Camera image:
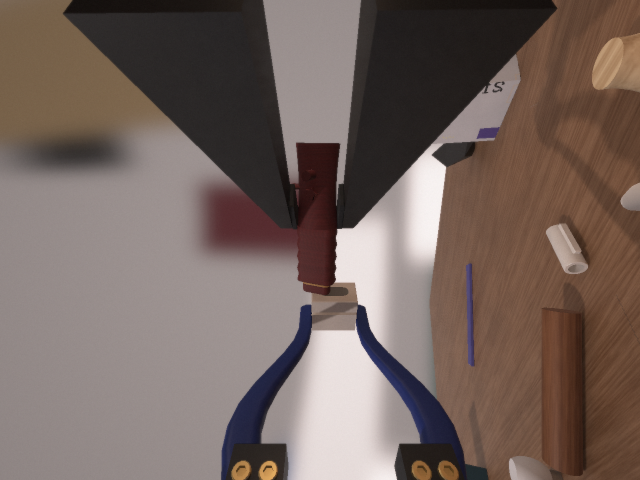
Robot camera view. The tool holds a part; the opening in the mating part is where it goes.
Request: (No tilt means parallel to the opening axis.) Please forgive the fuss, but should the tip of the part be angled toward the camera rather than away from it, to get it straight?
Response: No

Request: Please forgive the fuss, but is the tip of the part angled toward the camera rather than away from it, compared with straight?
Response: Yes

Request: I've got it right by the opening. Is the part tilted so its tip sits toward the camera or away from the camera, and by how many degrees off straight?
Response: Tip toward the camera, 15°

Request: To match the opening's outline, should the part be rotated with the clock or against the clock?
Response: against

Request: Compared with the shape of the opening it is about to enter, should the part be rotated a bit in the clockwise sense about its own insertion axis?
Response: No

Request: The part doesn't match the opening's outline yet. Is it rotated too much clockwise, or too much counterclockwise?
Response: It's rotated too much clockwise.

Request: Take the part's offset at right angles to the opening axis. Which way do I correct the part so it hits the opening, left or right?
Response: right

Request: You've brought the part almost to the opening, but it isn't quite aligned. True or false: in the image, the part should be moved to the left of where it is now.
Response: False

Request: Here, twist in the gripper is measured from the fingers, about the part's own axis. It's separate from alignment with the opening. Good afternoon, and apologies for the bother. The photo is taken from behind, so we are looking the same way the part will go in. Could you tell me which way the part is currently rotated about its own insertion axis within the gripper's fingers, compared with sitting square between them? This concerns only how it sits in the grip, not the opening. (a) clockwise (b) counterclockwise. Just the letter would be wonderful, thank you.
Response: a

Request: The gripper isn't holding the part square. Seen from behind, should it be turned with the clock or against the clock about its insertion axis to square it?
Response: It should be turned against the clock.

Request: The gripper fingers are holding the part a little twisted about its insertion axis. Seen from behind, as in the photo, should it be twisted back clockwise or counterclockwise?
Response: Counterclockwise
